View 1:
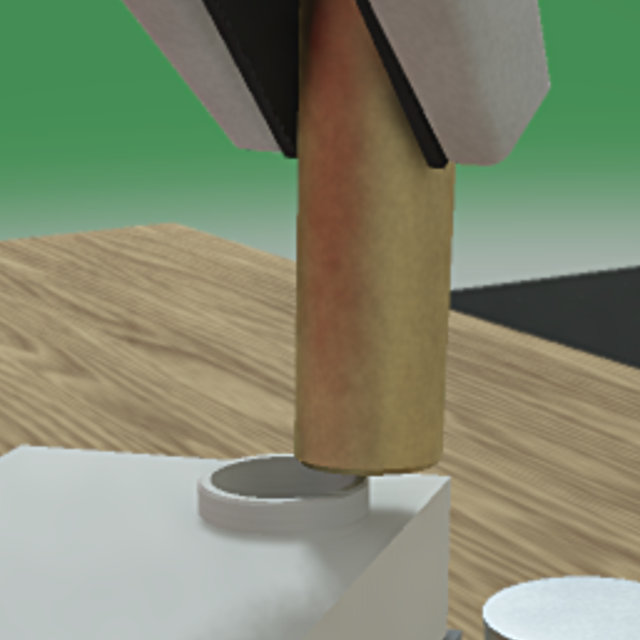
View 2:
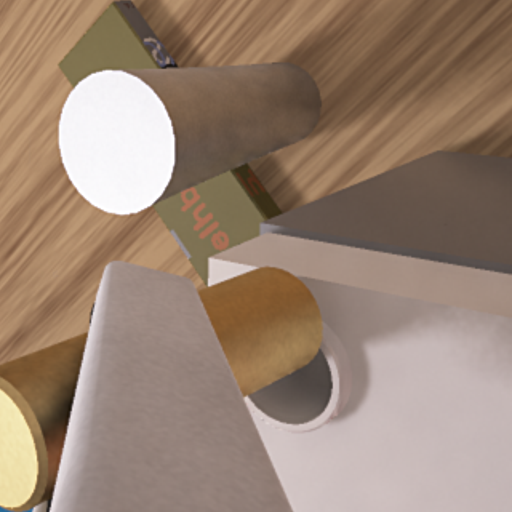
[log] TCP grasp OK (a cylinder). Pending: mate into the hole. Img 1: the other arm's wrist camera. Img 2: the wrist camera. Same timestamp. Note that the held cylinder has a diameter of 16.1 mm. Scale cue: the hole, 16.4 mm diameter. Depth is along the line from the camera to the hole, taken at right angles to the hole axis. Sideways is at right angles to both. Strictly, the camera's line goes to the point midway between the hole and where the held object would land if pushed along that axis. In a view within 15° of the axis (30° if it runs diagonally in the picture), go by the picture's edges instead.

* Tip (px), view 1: [367, 462]
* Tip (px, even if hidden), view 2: [278, 317]
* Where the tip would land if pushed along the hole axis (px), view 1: [367, 483]
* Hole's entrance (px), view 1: [283, 476]
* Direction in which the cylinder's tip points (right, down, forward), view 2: [0.71, -0.16, 0.68]
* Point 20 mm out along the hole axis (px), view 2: [215, 418]
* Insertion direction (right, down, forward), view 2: [0.64, -0.17, 0.75]
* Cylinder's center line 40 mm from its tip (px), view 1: [379, 63]

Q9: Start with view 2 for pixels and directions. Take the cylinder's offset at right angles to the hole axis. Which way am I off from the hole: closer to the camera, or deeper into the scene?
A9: Closer to the camera.

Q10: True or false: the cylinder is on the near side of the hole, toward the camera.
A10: True
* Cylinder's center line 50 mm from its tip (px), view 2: [37, 425]

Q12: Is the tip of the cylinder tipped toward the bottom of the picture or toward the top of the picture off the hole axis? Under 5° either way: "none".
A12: none

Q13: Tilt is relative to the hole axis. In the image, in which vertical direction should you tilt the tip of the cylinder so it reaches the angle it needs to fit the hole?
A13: Up
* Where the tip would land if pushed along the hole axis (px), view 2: [285, 313]
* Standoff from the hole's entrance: 2.3 mm
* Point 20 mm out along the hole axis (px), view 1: [278, 293]
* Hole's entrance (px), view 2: [283, 373]

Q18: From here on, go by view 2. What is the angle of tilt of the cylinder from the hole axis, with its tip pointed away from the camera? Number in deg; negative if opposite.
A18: -4

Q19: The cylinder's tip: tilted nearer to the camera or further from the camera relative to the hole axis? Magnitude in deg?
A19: Nearer, 4°
